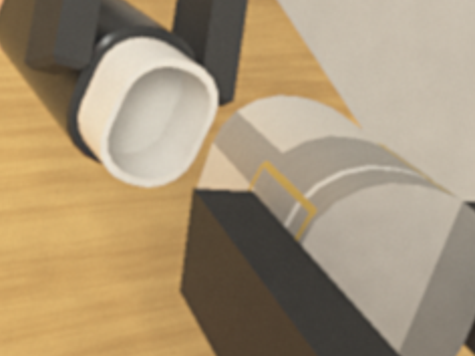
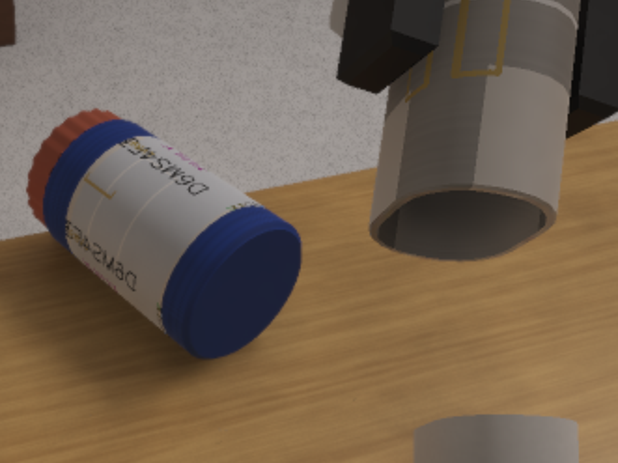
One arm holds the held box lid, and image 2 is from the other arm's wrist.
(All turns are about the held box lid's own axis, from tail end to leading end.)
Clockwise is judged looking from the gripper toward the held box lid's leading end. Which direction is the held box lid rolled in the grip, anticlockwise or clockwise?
clockwise
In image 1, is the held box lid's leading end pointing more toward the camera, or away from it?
away
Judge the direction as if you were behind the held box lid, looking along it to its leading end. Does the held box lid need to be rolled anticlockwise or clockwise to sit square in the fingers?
anticlockwise
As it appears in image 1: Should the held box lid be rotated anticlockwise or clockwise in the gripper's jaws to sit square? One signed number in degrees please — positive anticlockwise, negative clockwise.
11
